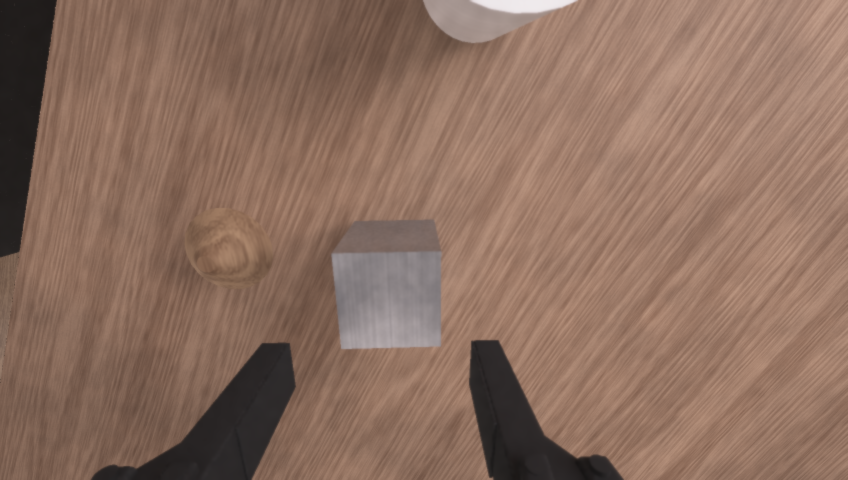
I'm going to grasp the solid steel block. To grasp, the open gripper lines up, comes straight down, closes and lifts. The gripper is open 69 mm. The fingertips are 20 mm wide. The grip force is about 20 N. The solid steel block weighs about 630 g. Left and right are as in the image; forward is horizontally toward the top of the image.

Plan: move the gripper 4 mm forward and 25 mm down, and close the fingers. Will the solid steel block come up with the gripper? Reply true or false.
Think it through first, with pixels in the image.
Open fingertips: (310, 322) and (461, 320)
Their height above the table: 29 mm
Way in: clear.
The fingers overlap it by 19 mm from their tips.
Width at the pads: 40 mm
Once gripped, the pads press on it head-on.
Weight: about 630 g
Center of mass: (393, 276), 18 mm horizontally from the middle of where it's gripped
The pads can hold that.
Answer: true

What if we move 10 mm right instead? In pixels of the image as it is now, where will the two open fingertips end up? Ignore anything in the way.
(319, 364) and (495, 362)

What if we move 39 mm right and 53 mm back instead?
(396, 464) and (552, 461)

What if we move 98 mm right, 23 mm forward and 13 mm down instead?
(537, 294) and (701, 292)
